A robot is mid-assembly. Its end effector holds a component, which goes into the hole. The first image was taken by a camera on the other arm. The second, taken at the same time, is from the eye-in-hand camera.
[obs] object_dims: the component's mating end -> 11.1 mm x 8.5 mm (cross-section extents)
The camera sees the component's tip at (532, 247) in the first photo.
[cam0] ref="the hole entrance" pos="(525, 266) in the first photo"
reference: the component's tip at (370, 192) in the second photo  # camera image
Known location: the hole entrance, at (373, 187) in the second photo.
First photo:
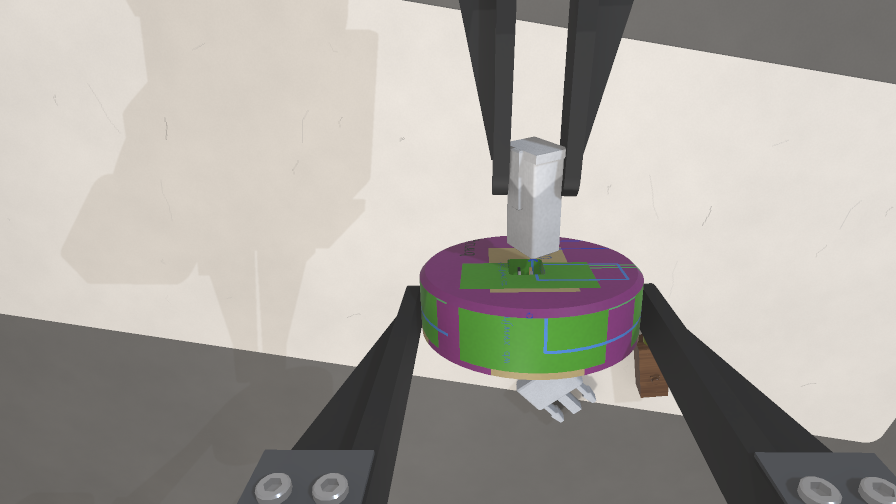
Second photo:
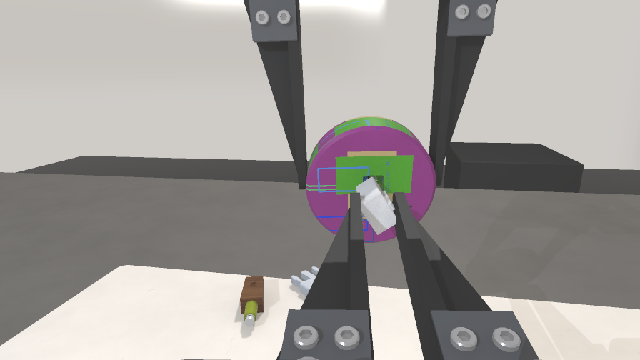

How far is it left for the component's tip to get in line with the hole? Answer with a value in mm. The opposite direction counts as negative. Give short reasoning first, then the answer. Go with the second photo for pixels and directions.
Tip at (370, 192), hole at (373, 187)
Gap along the axis ≈ 5.4 mm
Pushed straight in, it lands at (369, 186)
Its miss has a component of 3.3 px left
Scale that way ≈ 2.36 px/mm
Offset = 3.3 / 2.36 = 1.4 mm
Answer: -1.4

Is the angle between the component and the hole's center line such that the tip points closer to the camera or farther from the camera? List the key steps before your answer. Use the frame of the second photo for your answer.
If it were straight, the component would be seen about 27° from end-on
It's seen about 19° from end-on
Its tail end leans 27 - 19 = 8° closer to the camera, so its tip points farther from the camera
Answer: Farther

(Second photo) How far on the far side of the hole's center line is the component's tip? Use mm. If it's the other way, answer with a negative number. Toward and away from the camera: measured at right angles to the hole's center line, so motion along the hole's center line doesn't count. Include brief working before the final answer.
The second photo: tip at (370, 192), hole at (373, 187)
The first photo: tip at (532, 247), hole at (525, 266)
Let g be the gap along the axis, d the offset away from the second photo's camera, and s the offset to the right in the second photo
s ≈ -1.4 mm
In the second photo it looks 1.6 mm out along the axis: 0.45 g + 0.9 d + 0.01 s = 1.6
In the first photo it looks 4.9 mm out along the axis: 0.94 g + 0.33 d - 0.11 s = 4.9
Solving: g = 5.4 mm, d = -0.9 mm
Answer: -0.9

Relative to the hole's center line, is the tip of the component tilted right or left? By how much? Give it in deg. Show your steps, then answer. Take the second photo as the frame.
Tip at (370, 192)
20 mm back along its center line: (377, 208)
If it were straight, that would be at (376, 216)
The difference has a component of 2.3 px right
At about 2.78 px/mm, that's 2.3 / 2.78 = 0.8 mm
Its tail end leans asin(0.8 / 20) = 2° that way, so its tip points left
Answer: Left, 2°

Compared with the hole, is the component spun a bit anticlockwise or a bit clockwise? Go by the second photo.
anticlockwise

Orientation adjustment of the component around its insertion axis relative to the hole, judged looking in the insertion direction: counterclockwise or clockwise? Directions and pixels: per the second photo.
clockwise

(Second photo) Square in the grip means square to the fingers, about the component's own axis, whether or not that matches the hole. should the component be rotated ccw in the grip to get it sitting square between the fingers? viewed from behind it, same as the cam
no

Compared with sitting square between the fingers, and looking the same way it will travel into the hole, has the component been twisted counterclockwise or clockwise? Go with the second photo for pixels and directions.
counterclockwise
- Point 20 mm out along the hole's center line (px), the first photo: (526, 188)
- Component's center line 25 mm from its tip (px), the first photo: (535, 148)
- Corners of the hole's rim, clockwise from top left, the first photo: (507, 259), (541, 258), (546, 274), (509, 274)
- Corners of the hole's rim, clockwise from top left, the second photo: (362, 175), (384, 175), (383, 199), (362, 200)
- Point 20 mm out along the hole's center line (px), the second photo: (378, 210)
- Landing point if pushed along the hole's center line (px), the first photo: (532, 267)
